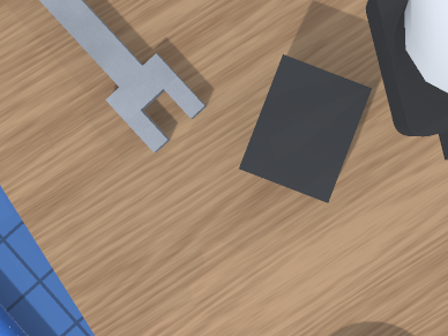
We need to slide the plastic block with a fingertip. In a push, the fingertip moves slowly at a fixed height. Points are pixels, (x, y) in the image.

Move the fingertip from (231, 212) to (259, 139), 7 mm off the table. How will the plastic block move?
It slides, and turns clockwise by about 25° (seen from above).
